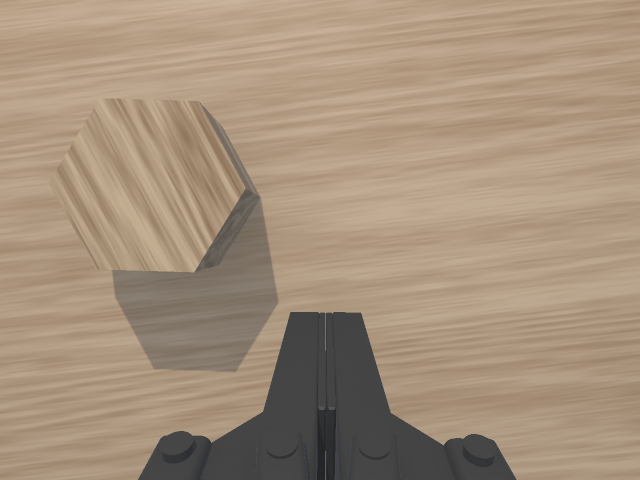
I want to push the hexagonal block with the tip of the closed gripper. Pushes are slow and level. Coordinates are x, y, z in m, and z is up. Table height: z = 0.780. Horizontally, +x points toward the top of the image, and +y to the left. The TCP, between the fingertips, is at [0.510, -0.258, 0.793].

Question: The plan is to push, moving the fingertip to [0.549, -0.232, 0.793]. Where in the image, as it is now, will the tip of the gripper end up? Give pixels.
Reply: [223, 195]

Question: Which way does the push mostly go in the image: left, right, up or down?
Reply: up

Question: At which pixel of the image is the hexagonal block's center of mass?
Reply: [166, 190]

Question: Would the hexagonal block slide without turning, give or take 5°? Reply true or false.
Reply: false
